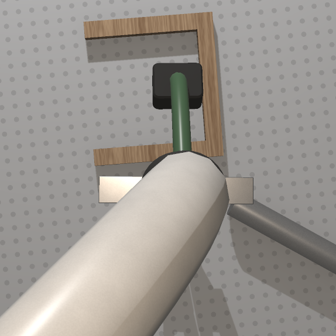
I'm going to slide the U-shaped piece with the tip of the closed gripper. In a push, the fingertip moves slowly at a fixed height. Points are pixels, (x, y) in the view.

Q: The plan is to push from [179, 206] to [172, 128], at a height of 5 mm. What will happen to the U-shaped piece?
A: It slides along with almost no turn.

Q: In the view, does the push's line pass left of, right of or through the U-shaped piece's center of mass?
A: Through it

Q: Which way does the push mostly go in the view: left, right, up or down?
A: up
